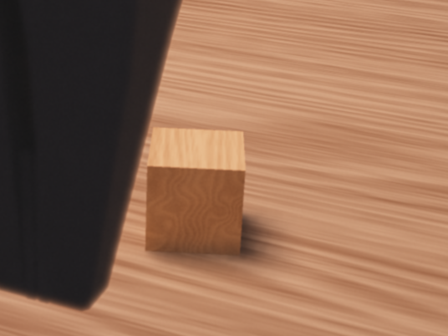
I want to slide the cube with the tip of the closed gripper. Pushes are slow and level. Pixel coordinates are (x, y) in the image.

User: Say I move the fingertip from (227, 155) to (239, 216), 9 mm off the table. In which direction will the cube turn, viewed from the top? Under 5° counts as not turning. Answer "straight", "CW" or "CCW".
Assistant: CW
